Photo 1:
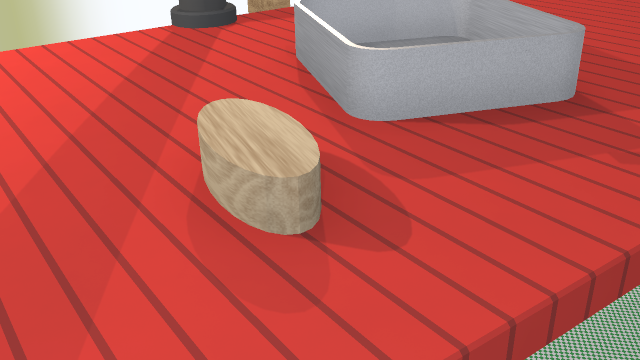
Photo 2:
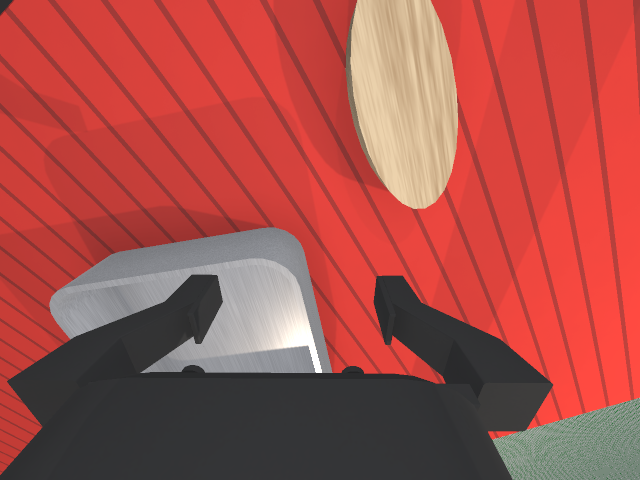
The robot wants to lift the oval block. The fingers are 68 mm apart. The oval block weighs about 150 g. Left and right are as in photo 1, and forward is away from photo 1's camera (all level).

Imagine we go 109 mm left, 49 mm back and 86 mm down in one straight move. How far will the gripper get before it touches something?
All the way
